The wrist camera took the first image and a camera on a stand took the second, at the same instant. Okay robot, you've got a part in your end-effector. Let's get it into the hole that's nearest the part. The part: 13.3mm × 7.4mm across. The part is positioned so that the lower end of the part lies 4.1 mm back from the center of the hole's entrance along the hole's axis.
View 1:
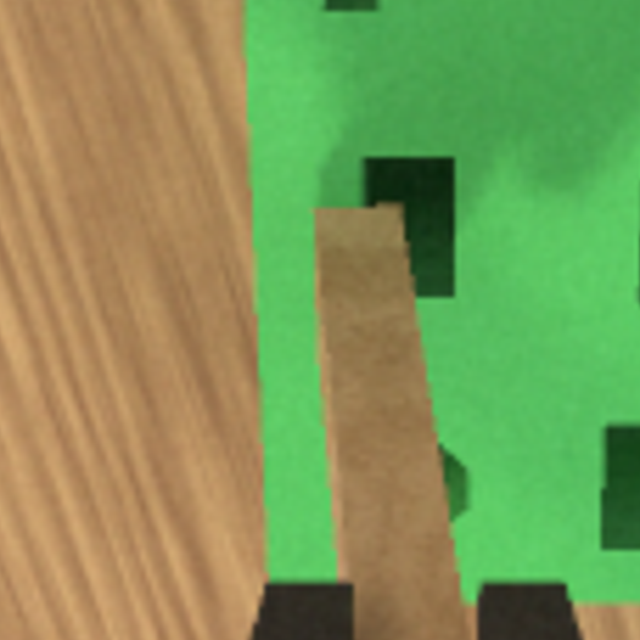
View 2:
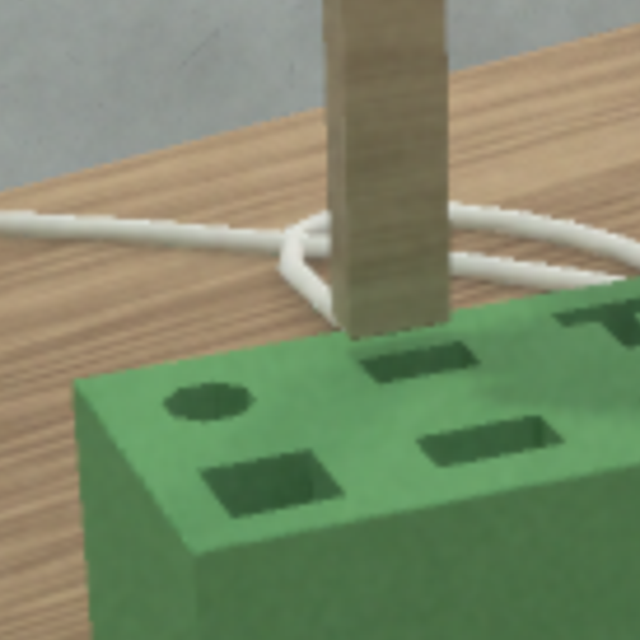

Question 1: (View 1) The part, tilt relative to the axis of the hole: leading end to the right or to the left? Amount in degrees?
4.3° left
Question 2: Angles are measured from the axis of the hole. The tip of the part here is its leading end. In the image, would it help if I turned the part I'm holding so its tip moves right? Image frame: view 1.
Yes
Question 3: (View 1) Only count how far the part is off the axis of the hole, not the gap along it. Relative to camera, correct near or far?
Near
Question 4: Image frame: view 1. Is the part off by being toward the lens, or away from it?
Away from the lens, 2.1 mm.
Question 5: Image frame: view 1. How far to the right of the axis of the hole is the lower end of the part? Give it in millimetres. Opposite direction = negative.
-4.5
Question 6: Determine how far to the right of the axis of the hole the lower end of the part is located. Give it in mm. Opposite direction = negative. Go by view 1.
-4.5
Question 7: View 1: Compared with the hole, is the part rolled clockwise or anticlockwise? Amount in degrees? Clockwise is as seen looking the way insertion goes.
0.0°
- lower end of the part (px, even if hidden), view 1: x=357, y=272
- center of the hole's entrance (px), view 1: x=409, y=229
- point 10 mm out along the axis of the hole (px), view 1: x=409, y=284
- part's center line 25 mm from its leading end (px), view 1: x=376, y=424
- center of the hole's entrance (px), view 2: x=419, y=362
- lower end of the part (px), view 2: x=391, y=321
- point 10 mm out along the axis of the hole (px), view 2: x=416, y=289
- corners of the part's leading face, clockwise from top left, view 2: x=337, y=319, x=427, y=302, x=444, y=324, x=353, y=340
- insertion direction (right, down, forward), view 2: [0.01, 0.93, 0.37]
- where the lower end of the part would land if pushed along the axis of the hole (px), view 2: x=392, y=351
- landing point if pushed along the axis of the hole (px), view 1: x=358, y=249
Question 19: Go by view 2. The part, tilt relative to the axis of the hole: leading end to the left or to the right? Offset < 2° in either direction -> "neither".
neither
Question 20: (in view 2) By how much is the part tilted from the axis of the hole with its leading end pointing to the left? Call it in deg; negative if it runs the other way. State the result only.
1.4
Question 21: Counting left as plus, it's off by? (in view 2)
3.4 mm
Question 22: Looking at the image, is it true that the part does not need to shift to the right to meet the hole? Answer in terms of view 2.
No
